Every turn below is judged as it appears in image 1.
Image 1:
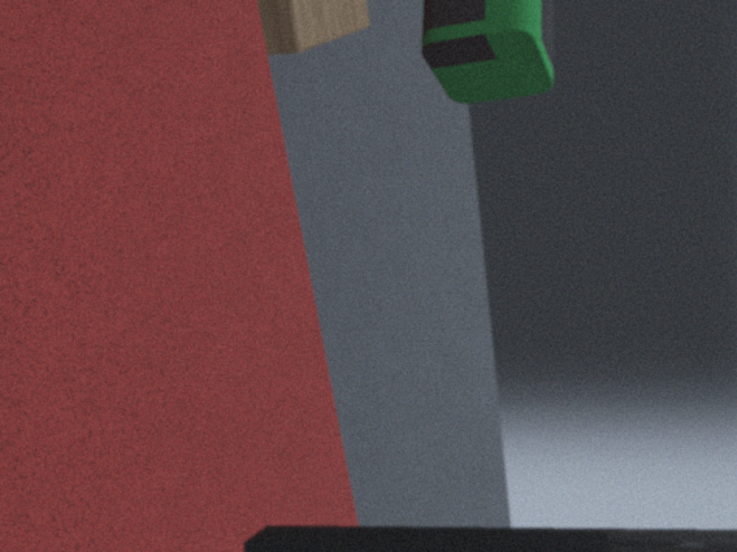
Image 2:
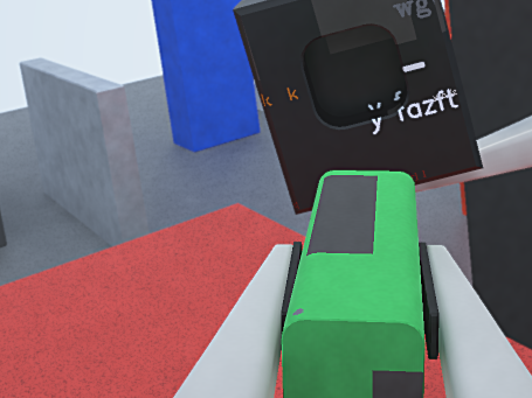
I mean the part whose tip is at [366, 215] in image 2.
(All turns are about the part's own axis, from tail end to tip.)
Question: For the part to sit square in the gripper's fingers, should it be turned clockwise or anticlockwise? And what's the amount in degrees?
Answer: 0.0°
